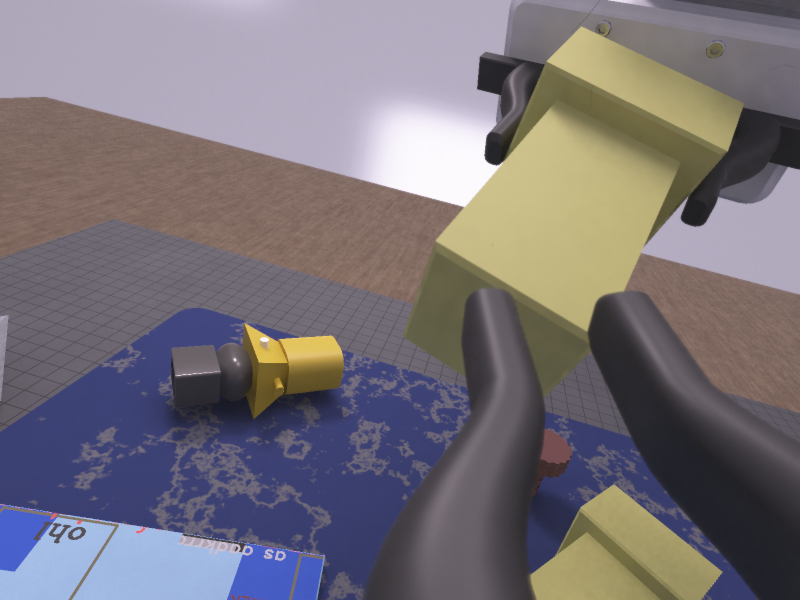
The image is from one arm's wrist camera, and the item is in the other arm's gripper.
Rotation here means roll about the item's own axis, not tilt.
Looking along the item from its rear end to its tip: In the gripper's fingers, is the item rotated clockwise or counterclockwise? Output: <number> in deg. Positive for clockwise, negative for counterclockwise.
-13
